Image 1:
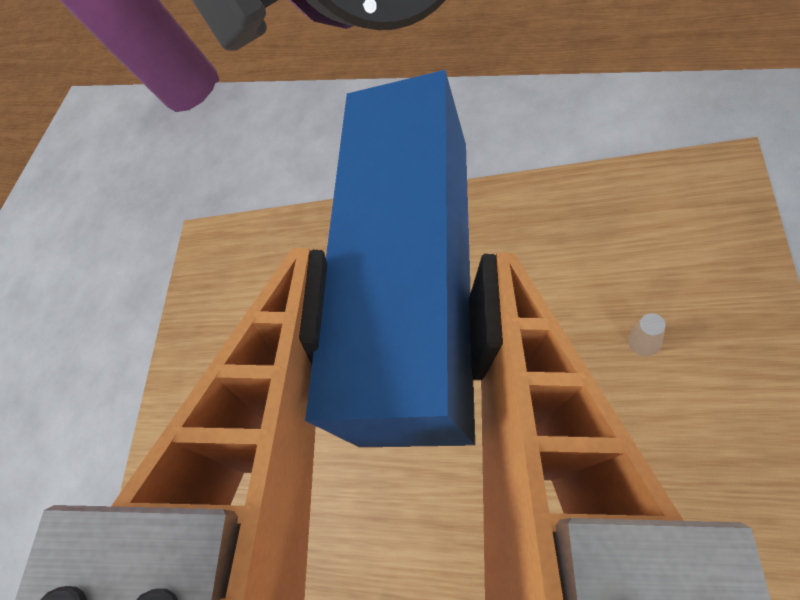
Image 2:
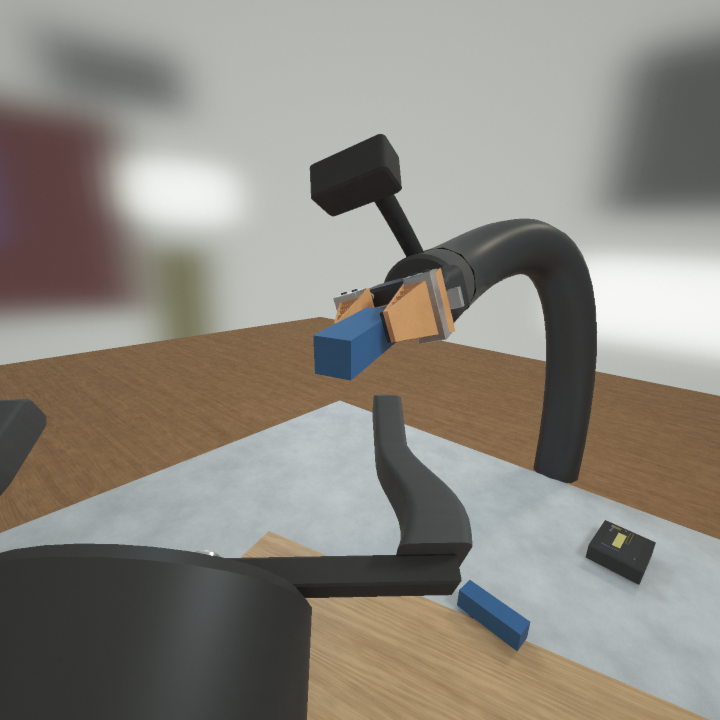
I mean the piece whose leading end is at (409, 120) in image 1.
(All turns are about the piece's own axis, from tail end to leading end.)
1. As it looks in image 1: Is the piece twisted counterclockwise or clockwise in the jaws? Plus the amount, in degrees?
18° counterclockwise
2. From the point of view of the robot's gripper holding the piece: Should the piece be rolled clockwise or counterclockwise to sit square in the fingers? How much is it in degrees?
18° clockwise
